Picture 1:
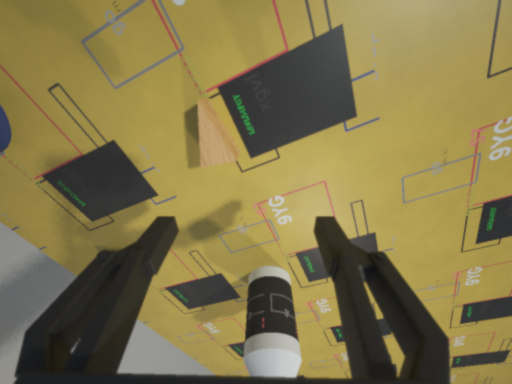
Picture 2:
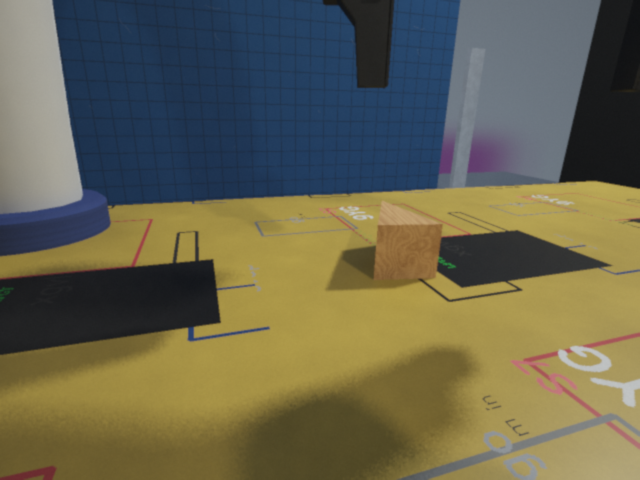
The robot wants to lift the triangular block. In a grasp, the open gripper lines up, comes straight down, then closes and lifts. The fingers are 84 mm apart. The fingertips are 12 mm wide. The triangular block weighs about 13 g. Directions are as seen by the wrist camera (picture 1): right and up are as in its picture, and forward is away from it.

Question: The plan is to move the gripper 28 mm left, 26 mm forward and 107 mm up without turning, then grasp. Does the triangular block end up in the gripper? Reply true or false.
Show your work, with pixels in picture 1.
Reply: Open fingertips: [153, 75] and [265, 73]
Their height above the table: 7 mm
Way in: clear.
Between the pads: nothing. They close 10 mm to the side of it.
Answer: false
